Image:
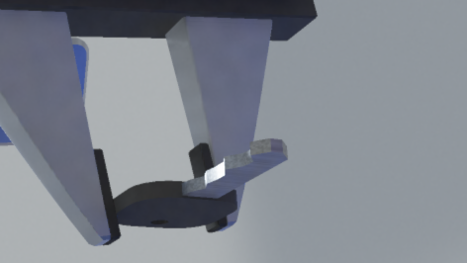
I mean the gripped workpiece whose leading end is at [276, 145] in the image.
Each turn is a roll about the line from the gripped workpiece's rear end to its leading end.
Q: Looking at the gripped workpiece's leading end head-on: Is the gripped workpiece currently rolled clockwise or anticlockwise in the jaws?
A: Clockwise
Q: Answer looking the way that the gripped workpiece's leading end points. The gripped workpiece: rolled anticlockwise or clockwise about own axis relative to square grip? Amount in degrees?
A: 9 deg anticlockwise
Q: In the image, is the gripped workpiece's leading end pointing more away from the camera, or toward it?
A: Toward
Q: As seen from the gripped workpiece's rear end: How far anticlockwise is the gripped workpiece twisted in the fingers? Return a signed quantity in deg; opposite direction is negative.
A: 9
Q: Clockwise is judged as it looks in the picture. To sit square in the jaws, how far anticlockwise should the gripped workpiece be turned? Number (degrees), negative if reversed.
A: 9
